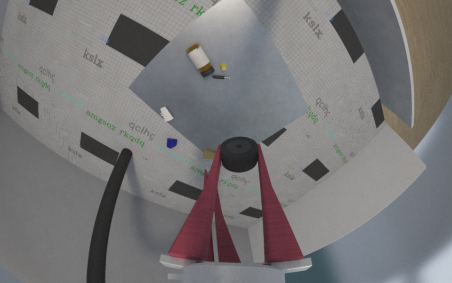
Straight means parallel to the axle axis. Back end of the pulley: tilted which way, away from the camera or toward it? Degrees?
Away from the camera, 17°

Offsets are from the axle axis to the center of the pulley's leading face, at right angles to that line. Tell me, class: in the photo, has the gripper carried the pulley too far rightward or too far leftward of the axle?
It has carried it too far rightward.

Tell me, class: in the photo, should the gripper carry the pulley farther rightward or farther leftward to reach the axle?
It should carry it farther leftward.
